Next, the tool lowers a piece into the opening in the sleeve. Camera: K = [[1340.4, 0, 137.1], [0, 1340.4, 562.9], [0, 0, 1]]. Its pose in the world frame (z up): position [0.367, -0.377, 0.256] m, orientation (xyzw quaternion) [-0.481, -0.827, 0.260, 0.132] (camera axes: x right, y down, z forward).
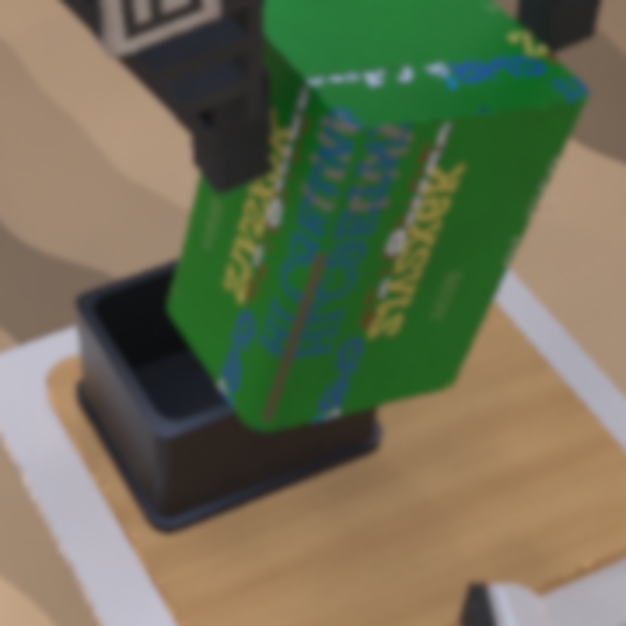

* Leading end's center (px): [311, 344]
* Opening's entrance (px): [229, 322]
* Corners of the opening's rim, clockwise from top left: [85, 300], [287, 228], [378, 345], [165, 427]
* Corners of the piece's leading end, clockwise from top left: [160, 301], [362, 265], [463, 387], [252, 435]
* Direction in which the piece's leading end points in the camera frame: [-0.16, 0.63, 0.76]
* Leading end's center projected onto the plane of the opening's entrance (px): [307, 382]

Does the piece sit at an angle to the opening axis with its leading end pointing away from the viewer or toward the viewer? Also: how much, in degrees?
7° toward

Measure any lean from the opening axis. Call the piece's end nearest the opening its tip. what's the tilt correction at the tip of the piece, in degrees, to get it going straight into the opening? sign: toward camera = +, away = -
-7°

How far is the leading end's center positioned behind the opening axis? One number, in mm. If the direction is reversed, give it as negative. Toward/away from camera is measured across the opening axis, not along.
-16.0

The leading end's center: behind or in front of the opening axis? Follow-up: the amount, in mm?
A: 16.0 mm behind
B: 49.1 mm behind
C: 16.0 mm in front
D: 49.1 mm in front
C

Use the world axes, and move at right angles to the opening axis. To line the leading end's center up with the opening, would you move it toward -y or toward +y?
-y

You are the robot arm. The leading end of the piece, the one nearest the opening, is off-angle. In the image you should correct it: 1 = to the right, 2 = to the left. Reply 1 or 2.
1

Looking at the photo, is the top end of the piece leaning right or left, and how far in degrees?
Right, 11°

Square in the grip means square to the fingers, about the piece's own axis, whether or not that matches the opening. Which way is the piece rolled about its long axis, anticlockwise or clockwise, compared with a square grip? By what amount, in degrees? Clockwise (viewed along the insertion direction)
0°

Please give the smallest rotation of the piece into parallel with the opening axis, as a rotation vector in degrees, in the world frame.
[7, 11, 0]
